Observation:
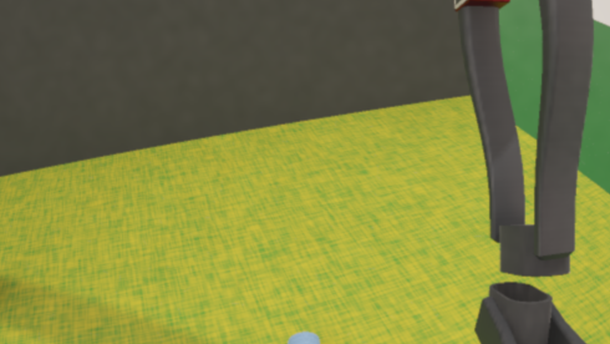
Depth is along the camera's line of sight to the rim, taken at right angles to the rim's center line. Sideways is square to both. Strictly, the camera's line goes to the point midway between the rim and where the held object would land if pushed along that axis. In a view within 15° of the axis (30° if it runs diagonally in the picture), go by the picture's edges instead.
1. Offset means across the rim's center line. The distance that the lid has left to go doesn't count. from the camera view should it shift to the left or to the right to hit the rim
to the left
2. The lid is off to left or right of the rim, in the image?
Right
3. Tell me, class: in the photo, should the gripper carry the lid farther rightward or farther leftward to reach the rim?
It should carry it farther leftward.
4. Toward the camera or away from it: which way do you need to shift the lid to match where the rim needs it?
Toward
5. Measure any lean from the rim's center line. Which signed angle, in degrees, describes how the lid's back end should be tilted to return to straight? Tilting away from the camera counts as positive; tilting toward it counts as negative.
-7°
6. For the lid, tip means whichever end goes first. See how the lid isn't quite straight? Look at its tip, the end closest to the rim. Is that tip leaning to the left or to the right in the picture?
Right
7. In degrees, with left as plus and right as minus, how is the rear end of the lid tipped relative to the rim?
+4°
